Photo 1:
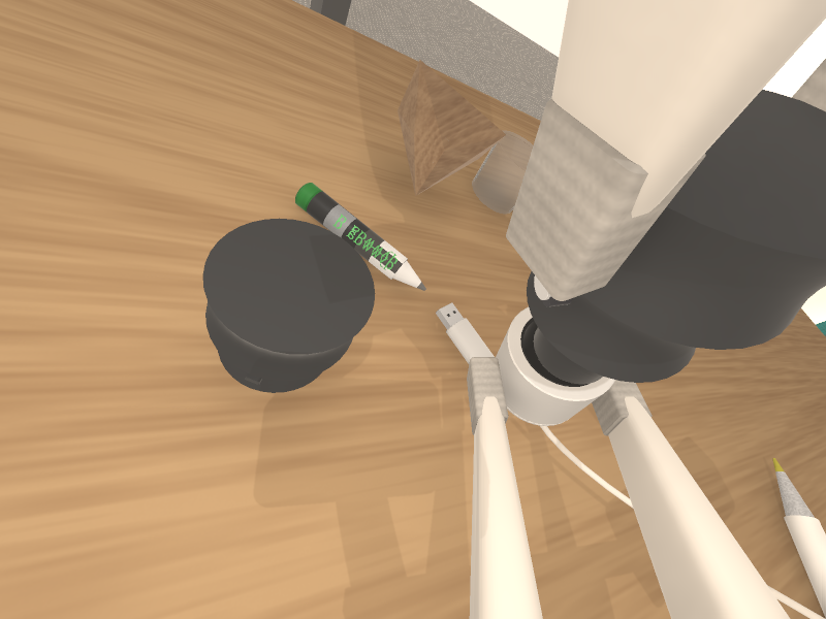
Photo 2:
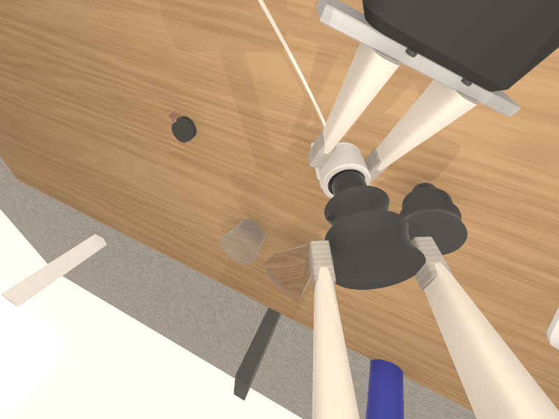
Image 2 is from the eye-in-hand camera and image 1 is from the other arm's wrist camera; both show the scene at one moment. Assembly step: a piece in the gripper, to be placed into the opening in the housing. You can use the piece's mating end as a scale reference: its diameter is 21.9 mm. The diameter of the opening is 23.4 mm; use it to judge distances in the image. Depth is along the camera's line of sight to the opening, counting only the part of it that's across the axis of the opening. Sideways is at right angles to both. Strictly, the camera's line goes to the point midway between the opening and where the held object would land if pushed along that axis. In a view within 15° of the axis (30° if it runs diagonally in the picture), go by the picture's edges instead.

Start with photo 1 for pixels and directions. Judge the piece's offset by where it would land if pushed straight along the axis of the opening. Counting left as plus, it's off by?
-2.1 mm
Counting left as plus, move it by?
2.1 mm
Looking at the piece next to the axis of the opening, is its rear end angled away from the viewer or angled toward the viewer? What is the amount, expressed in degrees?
0 deg
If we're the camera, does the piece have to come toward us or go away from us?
away from us
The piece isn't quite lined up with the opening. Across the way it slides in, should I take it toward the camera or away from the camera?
away
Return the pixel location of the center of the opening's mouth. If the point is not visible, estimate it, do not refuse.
[562, 346]
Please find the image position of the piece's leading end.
[569, 349]
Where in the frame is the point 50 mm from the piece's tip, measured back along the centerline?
[681, 218]
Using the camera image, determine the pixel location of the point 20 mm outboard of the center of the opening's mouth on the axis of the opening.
[591, 310]
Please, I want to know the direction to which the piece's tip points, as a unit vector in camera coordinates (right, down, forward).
[-0.02, 0.58, 0.82]
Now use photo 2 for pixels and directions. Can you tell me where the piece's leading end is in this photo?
[347, 183]
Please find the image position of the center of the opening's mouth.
[346, 183]
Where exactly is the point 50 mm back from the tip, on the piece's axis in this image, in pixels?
[368, 246]
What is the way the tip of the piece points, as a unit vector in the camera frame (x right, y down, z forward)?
[-0.03, -0.72, 0.70]
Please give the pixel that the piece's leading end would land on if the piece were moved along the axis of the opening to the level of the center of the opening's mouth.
[347, 181]
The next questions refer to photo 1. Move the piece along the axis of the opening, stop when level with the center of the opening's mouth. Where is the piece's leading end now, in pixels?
[567, 353]
